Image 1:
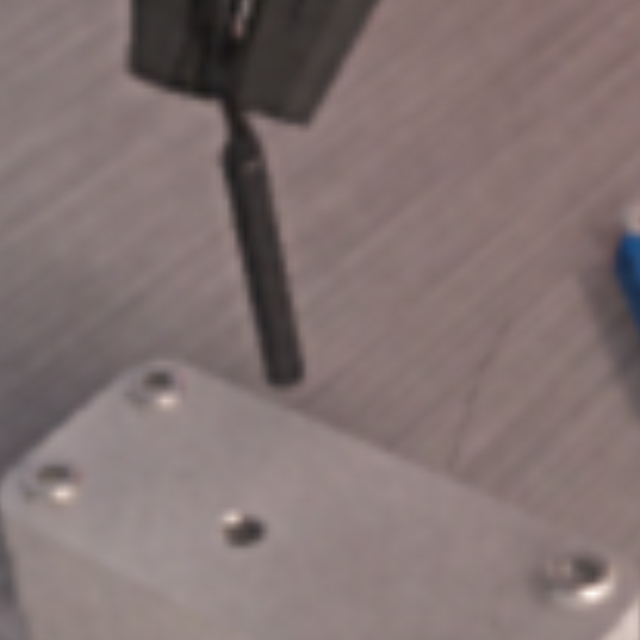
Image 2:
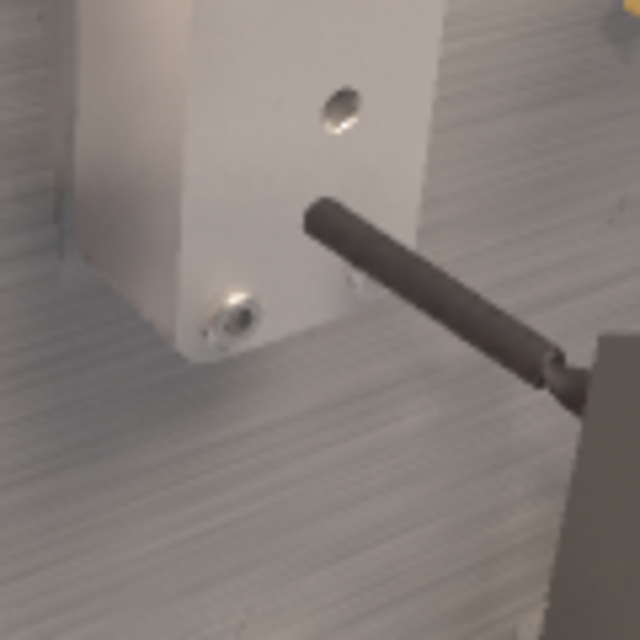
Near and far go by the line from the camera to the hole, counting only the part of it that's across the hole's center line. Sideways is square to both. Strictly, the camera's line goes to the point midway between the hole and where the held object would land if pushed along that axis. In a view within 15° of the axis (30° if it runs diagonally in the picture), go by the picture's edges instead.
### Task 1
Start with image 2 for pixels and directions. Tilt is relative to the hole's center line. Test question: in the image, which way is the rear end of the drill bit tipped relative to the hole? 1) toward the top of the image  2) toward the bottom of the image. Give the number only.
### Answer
1

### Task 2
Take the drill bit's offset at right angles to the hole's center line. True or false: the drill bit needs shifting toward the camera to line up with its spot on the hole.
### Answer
False

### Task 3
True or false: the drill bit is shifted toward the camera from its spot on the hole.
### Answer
True

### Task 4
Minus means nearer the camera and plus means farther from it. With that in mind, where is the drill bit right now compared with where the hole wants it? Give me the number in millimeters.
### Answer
-6.0 mm

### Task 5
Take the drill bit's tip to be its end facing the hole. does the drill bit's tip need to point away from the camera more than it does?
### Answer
yes

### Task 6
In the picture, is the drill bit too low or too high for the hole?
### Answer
It's too low in the picture.
